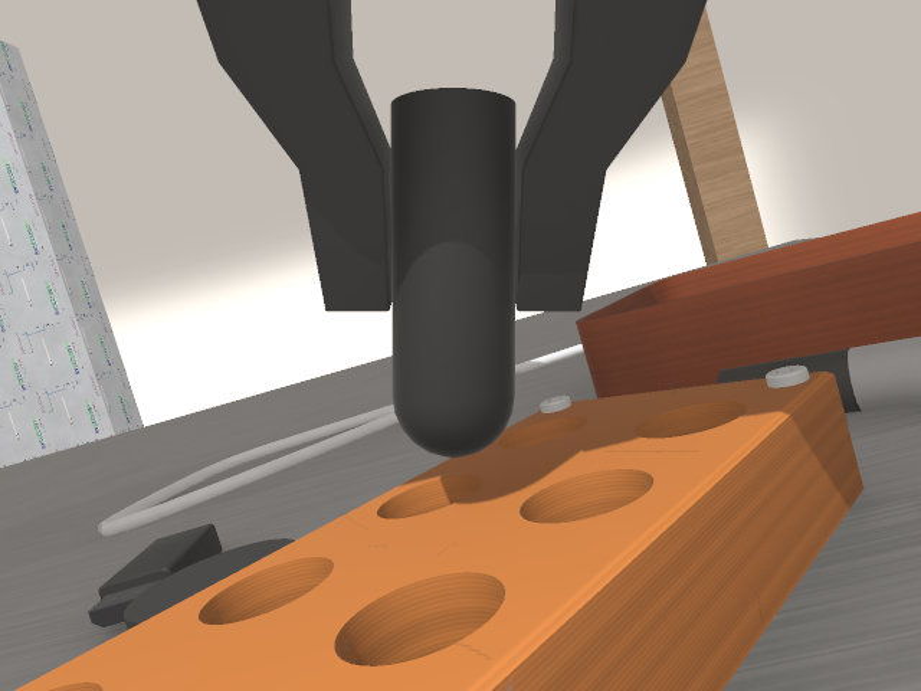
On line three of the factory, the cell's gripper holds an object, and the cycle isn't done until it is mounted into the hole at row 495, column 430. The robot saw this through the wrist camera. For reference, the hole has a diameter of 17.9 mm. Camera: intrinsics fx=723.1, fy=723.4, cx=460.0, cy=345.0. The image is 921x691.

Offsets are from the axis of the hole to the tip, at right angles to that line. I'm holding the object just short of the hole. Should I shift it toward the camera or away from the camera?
I should shift it away from the camera.

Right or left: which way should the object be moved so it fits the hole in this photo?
left

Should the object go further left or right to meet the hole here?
left
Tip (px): [453, 455]
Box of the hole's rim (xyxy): [376, 474, 483, 518]
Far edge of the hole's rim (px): [427, 482]
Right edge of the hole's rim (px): [483, 478]
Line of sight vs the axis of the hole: 75 degrees
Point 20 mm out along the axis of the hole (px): [394, 377]
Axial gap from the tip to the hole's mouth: 7.6 mm
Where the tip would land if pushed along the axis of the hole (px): [468, 504]
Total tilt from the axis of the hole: 16 degrees
